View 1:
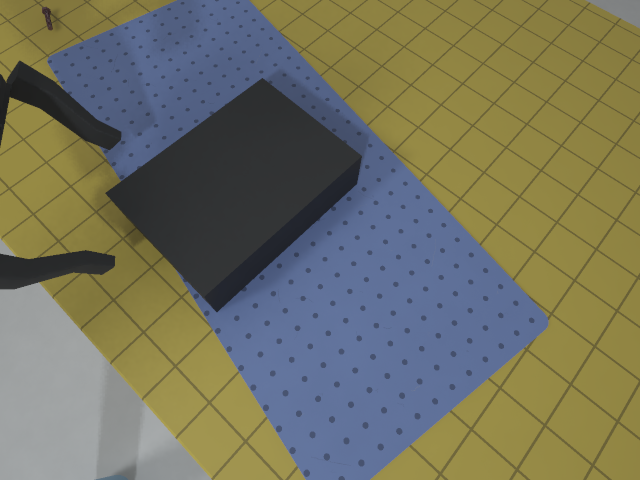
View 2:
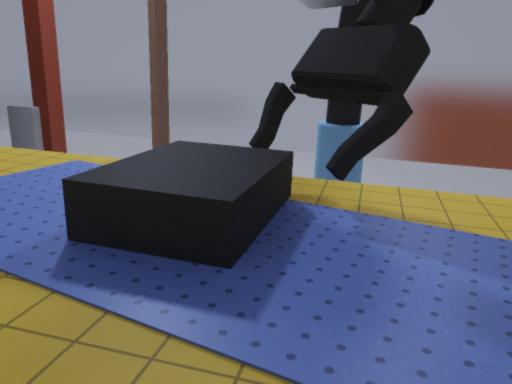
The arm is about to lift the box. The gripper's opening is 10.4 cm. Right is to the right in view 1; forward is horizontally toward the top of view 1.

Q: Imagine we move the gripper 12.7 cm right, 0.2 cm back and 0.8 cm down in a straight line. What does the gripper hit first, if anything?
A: The box
